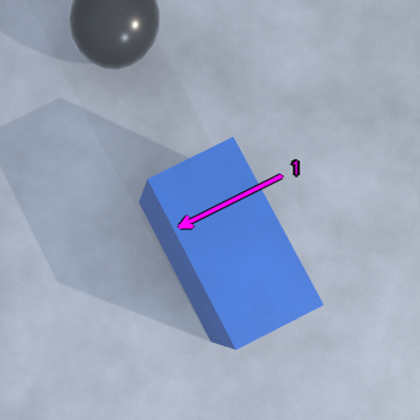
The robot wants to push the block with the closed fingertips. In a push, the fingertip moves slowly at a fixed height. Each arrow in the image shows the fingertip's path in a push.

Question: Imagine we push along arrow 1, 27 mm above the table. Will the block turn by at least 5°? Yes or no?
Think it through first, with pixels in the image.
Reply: The push goes from [280, 176] to [180, 226].
In the image, it goes mostly left.
The center of mass is at [221, 247].
The push's line passes above the center of mass.
Pushing left, above the center of mass, turns it counterclockwise.
Answer: Yes
